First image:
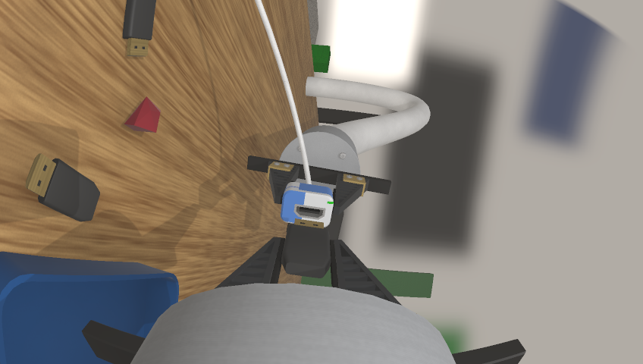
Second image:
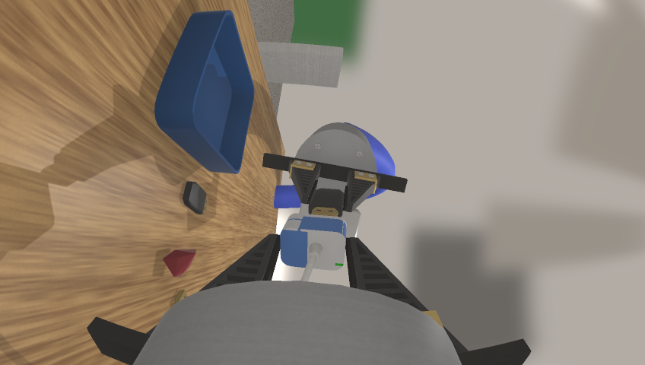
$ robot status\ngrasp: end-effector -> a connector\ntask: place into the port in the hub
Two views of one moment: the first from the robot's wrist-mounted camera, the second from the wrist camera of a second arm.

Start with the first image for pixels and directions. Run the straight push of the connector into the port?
Yes. It's lined up and straight, so slide it straight in.
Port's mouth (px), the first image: (309, 212)
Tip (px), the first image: (308, 224)
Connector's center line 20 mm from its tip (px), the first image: (307, 245)
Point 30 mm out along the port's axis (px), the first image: (307, 239)
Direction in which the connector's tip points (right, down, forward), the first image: [-0.01, -0.30, 0.95]
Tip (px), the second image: (323, 217)
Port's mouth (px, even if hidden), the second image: (320, 231)
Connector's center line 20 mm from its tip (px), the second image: (327, 203)
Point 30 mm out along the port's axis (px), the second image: (326, 206)
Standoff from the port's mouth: 14.9 mm
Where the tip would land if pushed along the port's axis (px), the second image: (320, 231)
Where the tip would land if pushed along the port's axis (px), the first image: (309, 212)
